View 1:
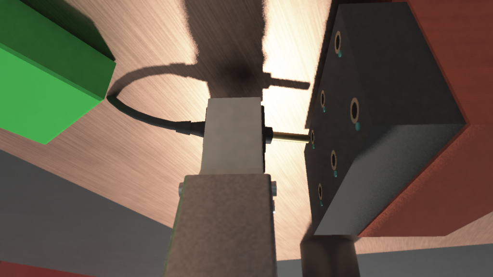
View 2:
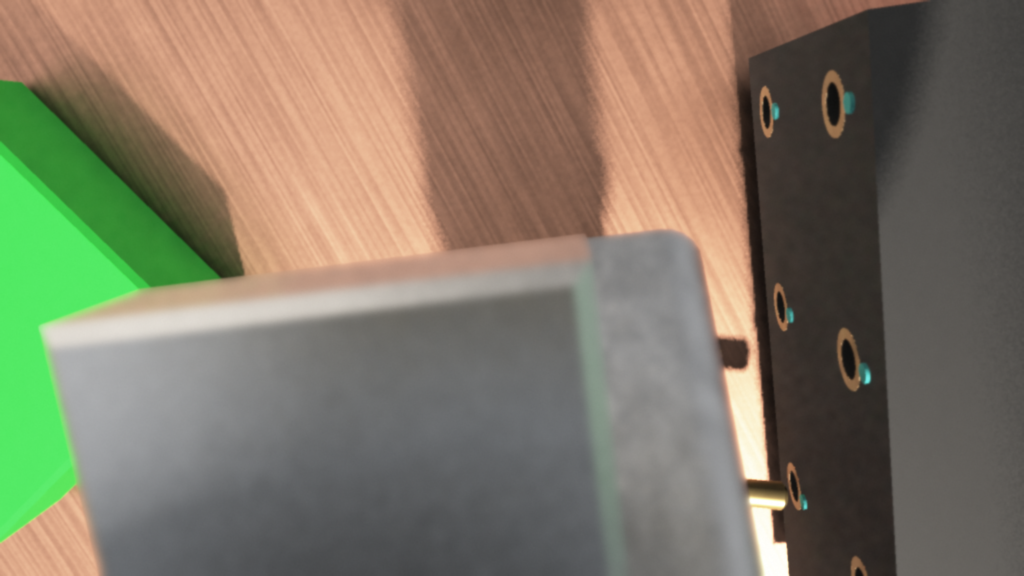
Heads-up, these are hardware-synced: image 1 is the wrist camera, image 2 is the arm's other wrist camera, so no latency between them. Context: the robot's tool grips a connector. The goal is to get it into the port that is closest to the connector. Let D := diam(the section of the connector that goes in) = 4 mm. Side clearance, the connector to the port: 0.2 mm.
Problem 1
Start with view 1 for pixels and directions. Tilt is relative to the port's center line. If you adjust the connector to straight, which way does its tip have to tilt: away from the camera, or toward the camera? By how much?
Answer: Toward the camera, 10 degrees
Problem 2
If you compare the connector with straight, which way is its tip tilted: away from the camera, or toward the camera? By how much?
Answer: Away from the camera, 10 degrees
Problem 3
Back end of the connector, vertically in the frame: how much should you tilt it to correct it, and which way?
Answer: 6°, down
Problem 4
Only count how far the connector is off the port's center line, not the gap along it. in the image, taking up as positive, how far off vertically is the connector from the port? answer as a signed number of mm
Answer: -1 mm
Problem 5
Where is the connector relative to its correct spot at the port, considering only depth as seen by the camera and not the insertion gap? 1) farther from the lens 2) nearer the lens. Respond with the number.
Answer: 1
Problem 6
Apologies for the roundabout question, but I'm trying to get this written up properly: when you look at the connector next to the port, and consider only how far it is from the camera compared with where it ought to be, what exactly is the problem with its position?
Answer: It's too far from the camera
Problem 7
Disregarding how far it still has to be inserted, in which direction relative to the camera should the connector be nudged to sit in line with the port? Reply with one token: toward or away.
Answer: toward
